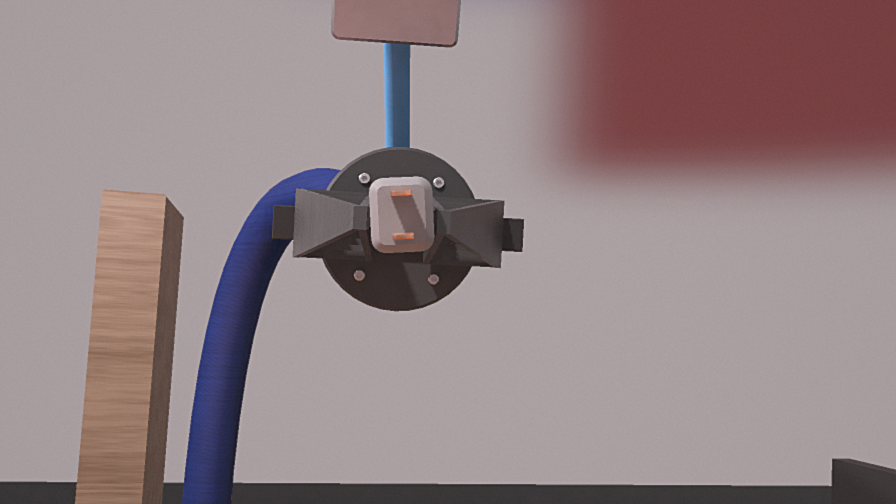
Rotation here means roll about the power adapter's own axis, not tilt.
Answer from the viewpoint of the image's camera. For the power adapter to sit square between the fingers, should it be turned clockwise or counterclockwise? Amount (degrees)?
6 degrees clockwise
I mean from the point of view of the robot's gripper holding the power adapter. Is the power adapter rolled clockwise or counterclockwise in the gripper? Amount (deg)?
6 degrees clockwise
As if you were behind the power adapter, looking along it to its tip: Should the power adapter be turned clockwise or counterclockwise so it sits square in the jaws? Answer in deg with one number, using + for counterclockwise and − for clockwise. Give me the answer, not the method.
+6
